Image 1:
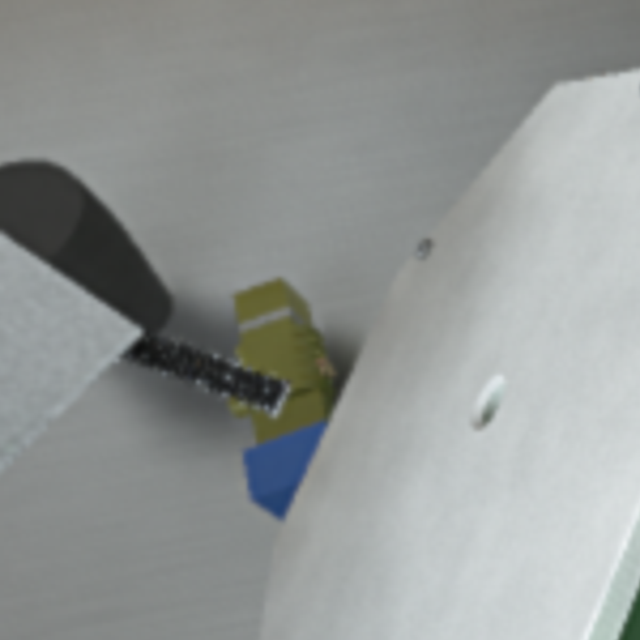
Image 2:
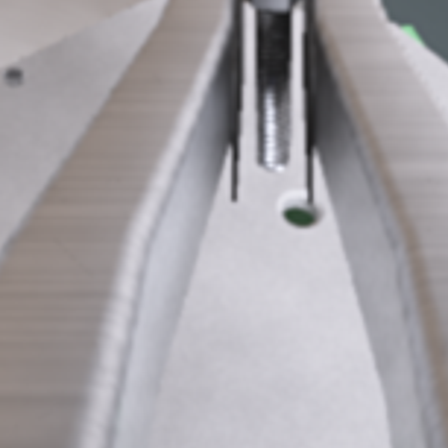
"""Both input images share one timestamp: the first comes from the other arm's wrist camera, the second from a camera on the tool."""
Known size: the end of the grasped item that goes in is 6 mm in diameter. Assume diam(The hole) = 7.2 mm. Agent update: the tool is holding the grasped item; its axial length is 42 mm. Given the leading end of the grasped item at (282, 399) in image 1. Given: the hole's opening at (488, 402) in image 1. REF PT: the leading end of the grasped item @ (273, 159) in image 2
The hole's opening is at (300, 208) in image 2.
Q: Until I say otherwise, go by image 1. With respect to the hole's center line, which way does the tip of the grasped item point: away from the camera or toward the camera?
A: Toward

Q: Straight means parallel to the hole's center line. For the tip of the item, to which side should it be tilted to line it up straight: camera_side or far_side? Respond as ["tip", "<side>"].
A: ["tip", "far_side"]

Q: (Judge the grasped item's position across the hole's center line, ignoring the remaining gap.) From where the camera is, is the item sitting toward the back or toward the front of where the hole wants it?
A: back
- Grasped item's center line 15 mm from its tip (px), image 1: (165, 355)
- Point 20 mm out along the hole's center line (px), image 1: (352, 351)
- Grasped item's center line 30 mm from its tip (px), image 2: (273, 23)
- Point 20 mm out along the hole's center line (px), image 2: (320, 137)
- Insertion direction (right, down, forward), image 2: [-0.17, 0.75, 0.63]
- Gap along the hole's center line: 23.3 mm
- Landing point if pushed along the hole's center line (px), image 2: (252, 244)
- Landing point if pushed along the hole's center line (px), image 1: (442, 454)
